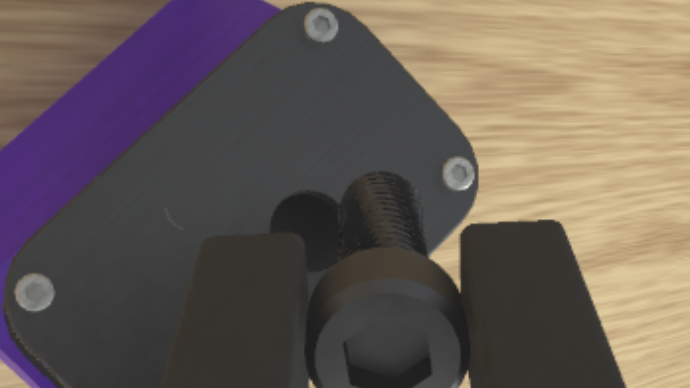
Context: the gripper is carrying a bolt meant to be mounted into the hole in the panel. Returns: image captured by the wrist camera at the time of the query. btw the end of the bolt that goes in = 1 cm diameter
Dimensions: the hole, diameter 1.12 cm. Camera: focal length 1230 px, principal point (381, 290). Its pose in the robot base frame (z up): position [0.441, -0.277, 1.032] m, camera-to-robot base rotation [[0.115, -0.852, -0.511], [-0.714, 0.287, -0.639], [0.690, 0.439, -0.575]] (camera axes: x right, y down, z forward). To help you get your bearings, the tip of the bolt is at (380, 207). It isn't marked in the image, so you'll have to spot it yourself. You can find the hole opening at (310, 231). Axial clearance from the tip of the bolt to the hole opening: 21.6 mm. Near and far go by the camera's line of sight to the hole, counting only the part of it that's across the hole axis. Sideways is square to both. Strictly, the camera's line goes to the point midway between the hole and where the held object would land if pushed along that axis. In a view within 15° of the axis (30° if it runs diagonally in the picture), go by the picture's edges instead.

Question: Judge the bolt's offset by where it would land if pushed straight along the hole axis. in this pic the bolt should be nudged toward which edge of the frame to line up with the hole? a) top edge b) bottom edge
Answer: a
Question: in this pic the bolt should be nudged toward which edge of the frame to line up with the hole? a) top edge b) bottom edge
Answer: a
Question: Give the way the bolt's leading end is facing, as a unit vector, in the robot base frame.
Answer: [-0.09, -0.69, -0.72]
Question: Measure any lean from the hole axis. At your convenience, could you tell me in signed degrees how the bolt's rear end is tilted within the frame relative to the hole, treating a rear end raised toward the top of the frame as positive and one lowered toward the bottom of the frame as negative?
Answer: -19.3°
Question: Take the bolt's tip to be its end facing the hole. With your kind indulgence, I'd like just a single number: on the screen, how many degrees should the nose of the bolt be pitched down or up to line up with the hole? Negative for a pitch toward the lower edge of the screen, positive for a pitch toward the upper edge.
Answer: -19.3°
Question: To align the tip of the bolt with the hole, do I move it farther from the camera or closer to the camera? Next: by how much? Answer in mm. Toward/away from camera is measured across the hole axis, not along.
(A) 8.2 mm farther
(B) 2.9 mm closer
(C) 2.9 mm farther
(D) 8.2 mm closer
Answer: B
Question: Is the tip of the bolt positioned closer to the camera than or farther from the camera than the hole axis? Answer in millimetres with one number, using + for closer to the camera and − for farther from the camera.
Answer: -2.9
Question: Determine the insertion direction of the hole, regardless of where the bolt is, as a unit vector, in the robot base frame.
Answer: [-0.60, -0.37, -0.71]
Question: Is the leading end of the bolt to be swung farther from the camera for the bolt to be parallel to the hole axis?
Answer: No
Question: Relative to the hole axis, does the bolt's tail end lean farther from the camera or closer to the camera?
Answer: Closer
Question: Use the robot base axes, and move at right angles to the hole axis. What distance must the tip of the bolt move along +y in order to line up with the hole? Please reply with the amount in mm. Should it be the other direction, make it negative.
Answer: +2.9
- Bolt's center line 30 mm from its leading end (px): (386, 322)
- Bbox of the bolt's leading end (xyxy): [340, 170, 420, 244]
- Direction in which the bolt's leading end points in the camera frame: [-0.02, -0.43, 0.90]
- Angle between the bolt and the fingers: 0.0°
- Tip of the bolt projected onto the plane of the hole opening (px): (334, 232)
